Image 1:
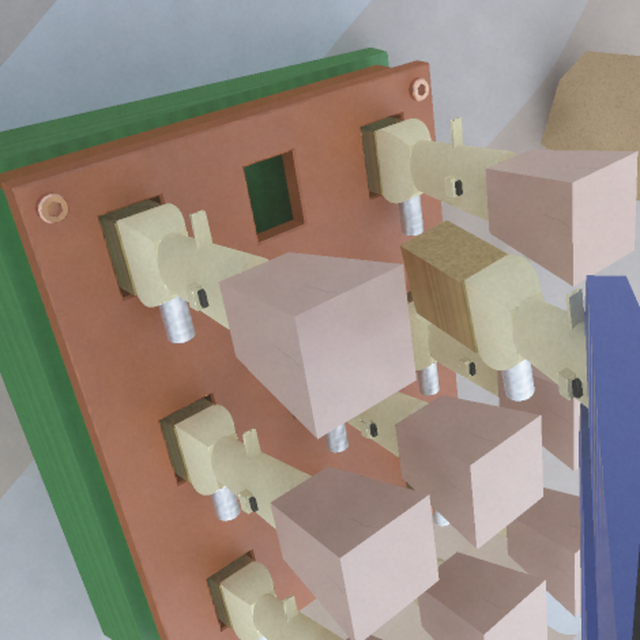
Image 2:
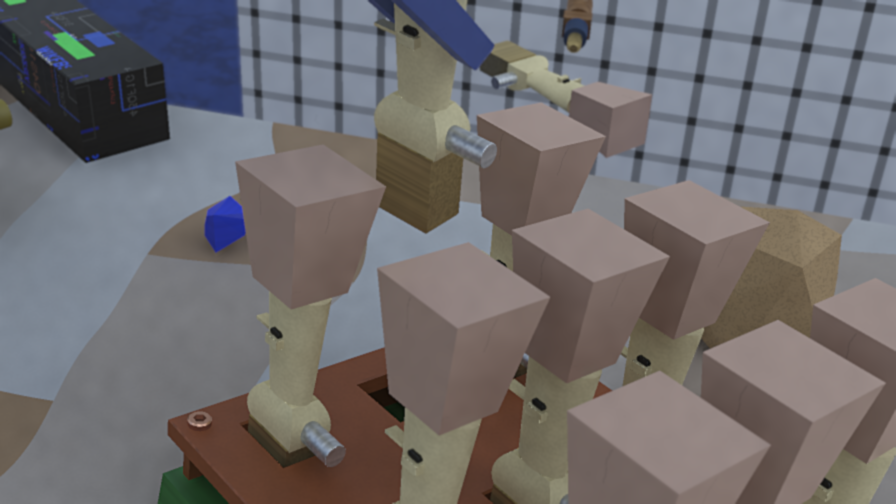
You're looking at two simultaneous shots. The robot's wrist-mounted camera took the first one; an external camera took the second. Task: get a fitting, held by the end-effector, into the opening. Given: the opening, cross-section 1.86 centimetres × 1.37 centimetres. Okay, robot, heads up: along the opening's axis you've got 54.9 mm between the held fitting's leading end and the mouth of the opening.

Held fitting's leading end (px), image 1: [429, 265]
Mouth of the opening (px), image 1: [276, 197]
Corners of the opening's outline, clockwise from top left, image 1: [244, 167], [293, 150], [306, 224], [259, 243]
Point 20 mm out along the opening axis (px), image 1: [331, 216]
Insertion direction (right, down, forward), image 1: [-0.76, -0.32, 0.57]
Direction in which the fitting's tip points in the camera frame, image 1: [-0.65, -0.43, 0.62]
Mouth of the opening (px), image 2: [399, 393]
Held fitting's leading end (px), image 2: [416, 210]
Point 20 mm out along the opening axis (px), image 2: [408, 329]
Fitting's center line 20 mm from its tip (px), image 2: [421, 138]
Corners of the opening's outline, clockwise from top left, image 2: [356, 383], [397, 368], [441, 404], [400, 420]
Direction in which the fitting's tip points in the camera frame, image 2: [-0.07, 0.80, 0.60]
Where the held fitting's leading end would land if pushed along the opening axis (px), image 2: [390, 399]
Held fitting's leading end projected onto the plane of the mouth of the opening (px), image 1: [264, 204]
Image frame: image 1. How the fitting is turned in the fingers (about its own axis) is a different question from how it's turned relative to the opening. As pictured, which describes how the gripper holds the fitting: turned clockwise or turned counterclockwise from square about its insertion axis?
It's held turned counterclockwise from square.
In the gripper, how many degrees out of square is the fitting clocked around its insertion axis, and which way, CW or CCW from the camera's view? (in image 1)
16° CCW
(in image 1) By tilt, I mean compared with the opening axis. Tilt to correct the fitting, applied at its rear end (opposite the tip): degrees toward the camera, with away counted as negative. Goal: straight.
-5°
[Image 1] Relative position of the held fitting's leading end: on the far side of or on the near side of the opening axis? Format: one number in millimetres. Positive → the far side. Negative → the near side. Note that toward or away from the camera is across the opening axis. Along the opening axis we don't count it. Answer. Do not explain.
-2.5
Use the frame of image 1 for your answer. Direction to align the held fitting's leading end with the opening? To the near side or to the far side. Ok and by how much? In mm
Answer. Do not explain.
Far side, 2.5 mm
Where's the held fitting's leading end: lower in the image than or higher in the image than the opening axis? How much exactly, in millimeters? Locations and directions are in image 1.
Lower, 2.6 mm
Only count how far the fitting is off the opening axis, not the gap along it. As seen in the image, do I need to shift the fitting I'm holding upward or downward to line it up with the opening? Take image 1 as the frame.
upward
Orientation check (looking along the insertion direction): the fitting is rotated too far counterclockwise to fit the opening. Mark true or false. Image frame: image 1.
True
